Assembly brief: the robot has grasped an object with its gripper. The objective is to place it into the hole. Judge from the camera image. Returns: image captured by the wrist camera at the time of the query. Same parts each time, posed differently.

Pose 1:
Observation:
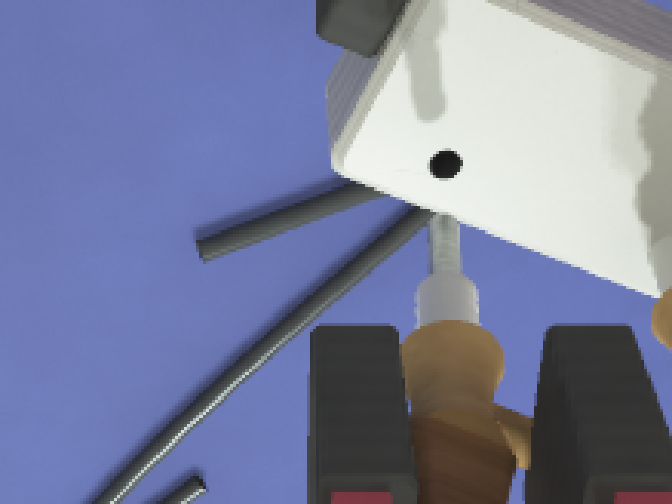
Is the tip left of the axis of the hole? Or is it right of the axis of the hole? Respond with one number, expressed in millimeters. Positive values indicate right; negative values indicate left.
-1.6

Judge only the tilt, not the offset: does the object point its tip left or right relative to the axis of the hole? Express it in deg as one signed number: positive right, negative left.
4
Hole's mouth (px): (445, 164)

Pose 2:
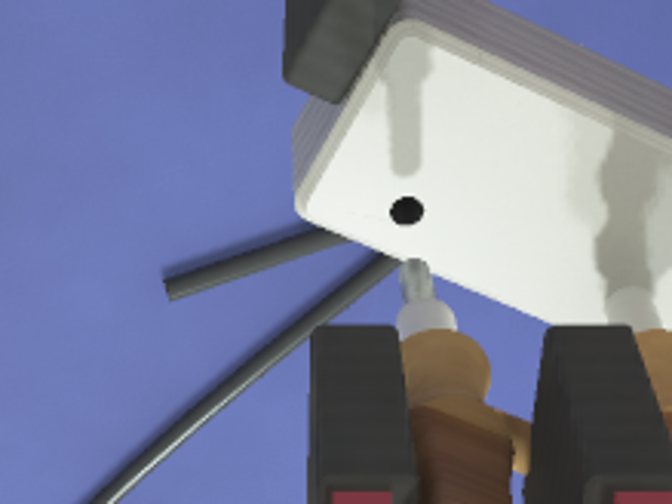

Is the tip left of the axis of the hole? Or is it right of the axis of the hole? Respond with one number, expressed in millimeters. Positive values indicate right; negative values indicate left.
-0.3
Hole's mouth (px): (407, 211)

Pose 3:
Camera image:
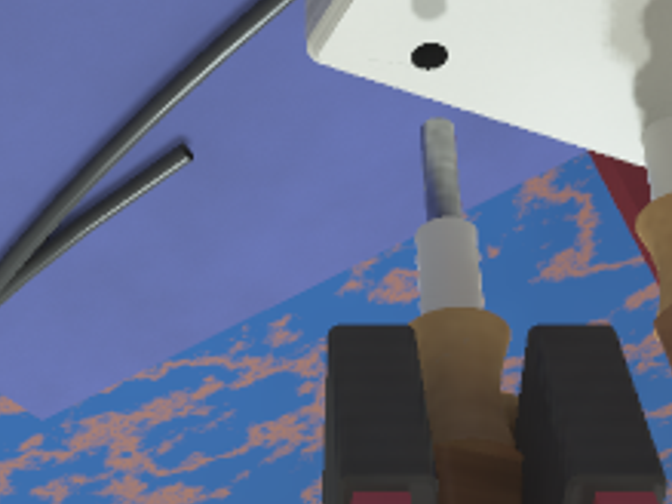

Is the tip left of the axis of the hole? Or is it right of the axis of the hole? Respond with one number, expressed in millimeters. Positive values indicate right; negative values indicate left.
0.1

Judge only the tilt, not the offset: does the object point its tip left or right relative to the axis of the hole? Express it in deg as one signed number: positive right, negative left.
0
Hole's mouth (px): (429, 56)
